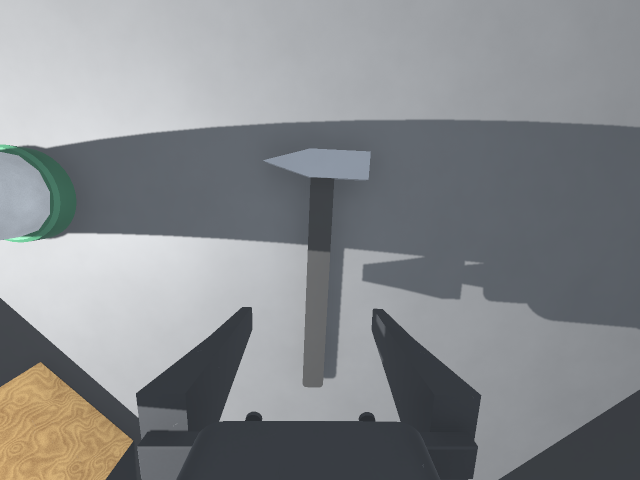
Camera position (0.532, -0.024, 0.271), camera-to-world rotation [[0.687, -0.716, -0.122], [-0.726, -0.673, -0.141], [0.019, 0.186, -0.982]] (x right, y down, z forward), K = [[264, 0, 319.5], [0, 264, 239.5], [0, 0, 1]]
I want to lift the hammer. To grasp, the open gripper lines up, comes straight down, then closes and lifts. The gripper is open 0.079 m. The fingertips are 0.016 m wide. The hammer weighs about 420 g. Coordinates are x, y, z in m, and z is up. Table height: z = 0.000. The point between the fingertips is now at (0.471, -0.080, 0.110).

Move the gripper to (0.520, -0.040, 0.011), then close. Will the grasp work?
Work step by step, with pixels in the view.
Open fingertips: (277, 209) and (357, 210)
Their height above the table: 0.011 m
Way in: clear.
The fingers overlap it by 0.008 m from their tips.
Width at the pads: 0.022 m
Once gripped, the pads press on it head-on.
Weight: about 420 g
Center of mass: (325, 182), 0.026 m horizontally from the middle of where it's gripped
The pads can hold that.
Answer: Yes

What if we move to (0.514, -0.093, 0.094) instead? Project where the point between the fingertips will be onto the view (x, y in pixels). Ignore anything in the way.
(368, 277)

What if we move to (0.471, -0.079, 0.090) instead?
(311, 304)

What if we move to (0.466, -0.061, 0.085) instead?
(289, 290)

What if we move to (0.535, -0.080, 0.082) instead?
(372, 240)
